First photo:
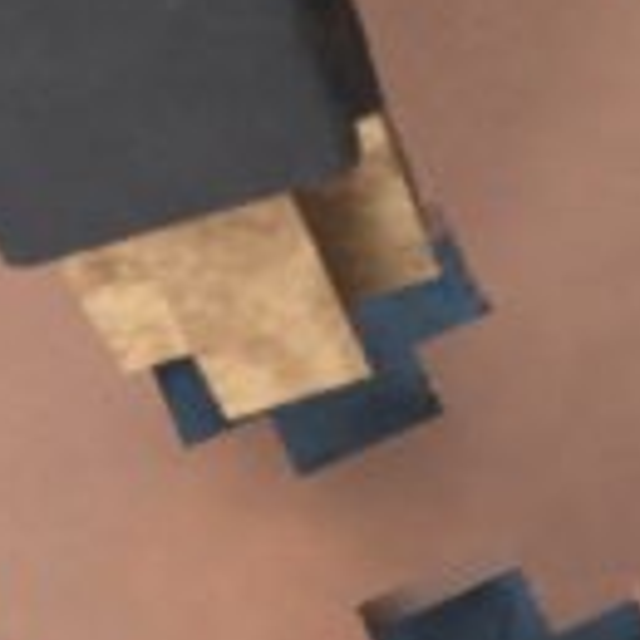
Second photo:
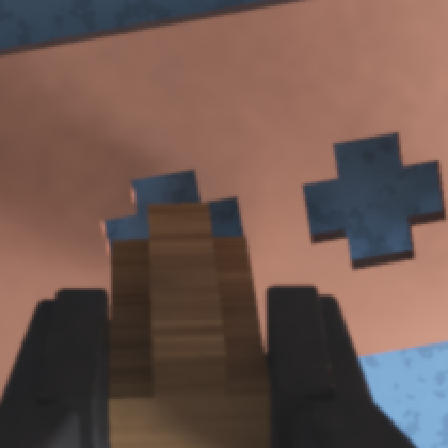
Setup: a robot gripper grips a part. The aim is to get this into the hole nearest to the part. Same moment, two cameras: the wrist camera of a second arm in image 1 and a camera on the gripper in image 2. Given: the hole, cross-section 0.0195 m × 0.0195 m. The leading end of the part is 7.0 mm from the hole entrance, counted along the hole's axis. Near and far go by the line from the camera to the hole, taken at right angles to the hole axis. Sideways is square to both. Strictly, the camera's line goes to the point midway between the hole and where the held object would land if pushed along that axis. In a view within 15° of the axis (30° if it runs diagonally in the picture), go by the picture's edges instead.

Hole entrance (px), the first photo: (314, 321)
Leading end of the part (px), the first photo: (270, 267)
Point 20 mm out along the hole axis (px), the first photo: (228, 118)
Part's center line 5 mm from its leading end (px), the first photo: (246, 218)
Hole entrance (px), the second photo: (174, 238)
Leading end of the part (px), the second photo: (179, 265)
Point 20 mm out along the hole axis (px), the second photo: (178, 297)
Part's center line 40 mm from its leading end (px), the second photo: (189, 409)
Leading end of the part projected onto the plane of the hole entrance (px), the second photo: (178, 245)
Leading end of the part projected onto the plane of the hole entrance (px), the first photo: (298, 333)
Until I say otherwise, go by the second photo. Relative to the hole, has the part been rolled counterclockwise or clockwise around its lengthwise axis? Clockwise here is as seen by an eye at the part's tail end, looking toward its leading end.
Clockwise
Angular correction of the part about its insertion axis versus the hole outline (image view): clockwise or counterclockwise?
counterclockwise
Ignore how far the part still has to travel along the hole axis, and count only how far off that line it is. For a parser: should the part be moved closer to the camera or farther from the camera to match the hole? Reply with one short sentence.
It should be moved closer to the camera.
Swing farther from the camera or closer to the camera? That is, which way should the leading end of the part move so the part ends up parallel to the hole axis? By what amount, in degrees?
Farther, 1.3°
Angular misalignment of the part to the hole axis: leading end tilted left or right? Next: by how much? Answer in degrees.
0.0°
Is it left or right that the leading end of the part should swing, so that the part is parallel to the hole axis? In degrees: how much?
0.0°
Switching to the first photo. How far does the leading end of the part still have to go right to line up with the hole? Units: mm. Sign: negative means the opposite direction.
1.1
